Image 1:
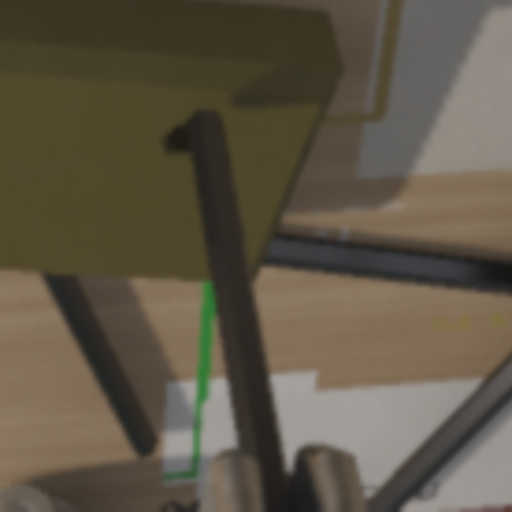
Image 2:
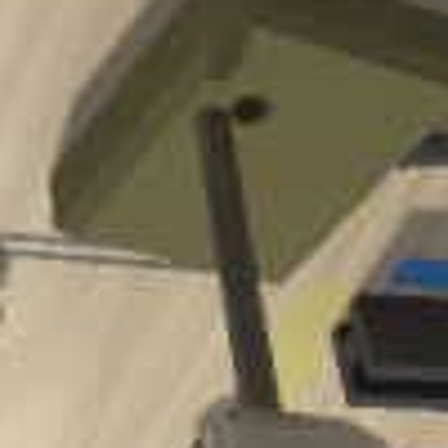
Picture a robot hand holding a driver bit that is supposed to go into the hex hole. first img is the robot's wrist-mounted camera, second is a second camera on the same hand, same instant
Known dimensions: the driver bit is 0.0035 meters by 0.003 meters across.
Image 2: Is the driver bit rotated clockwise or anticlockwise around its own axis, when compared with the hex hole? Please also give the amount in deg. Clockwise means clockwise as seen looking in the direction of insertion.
Hard to tell from this view: somewhere between 8° clockwise and 23° anticlockwise. A closer look or another angle would help.

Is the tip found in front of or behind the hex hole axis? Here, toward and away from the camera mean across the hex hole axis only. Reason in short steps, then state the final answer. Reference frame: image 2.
Image 2: tip at (211,114), hex hole at (251,110)
Image 1: tip at (204,120), hex hole at (187,141)
Let g be the gap along the axis, d the offset away from image 2's camera, and s the offset to the right in image 2
s ≈ -4.1 mm
In image 2 it looks -0.5 mm out along the axis: 0.79 g + 0.61 d + 0.01 s = -0.5
In image 1 it looks 1.8 mm across the axis (right is positive): -0.94 d + 0.33 s = 1.8
Solving: g = 2.0 mm, d = -3.4 mm
Answer: in front

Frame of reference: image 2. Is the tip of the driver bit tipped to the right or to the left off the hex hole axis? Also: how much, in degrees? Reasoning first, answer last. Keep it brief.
Tip at (211,114)
20 mm back along its center line: (242,297)
If it were straight, that would be at (246,298)
The difference has a component of 4.3 px to the left
At about 11.28 px/mm, that's 4.3 / 11.28 = 0.4 mm
Its tail end leans asin(0.4 / 20) = 1° that way, so its tip points to the right
Answer: right, 1°

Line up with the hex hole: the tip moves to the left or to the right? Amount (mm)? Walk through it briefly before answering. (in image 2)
Tip at (211,114), hex hole at (251,110)
Gap along the axis ≈ 2.0 mm
Pushed straight in, it lands at (208,98)
Its miss has a component of 40.3 px to the left
Scale that way ≈ 9.76 px/mm
Offset = 40.3 / 9.76 = 4.1 mm
Answer: right, 4.1 mm

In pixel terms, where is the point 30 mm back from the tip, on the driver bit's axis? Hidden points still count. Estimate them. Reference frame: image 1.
(261,450)

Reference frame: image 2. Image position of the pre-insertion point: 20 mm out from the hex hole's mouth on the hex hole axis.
(291,288)

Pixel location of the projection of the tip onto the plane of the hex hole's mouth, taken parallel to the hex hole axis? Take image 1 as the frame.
(201,101)
